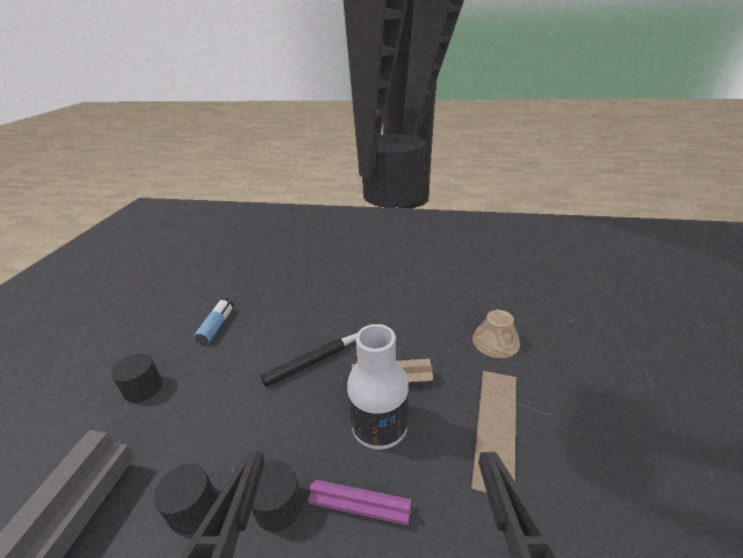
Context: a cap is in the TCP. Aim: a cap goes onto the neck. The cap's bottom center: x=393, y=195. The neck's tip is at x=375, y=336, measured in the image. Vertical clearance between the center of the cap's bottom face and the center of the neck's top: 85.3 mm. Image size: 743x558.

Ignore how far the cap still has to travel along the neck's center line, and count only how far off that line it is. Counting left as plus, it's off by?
-11 mm

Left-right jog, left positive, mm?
11 mm

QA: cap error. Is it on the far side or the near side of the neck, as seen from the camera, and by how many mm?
Far side, 4 mm

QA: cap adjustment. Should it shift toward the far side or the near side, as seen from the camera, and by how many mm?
Near side, 4 mm
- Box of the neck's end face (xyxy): [356, 324, 394, 350]
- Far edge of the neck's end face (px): x=375, y=324
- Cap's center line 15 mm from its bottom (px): x=393, y=163
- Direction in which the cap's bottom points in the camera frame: [0.04, 0.82, 0.57]
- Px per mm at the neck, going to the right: 1.7
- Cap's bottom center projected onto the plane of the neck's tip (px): x=394, y=331
